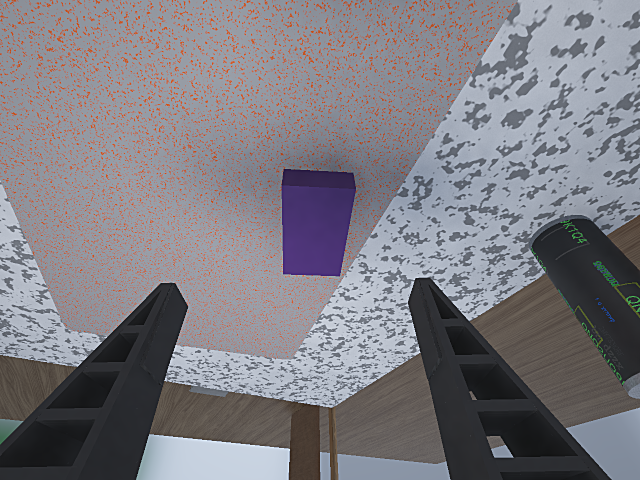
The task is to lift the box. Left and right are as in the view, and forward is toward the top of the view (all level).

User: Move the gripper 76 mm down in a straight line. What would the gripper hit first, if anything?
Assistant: Nothing
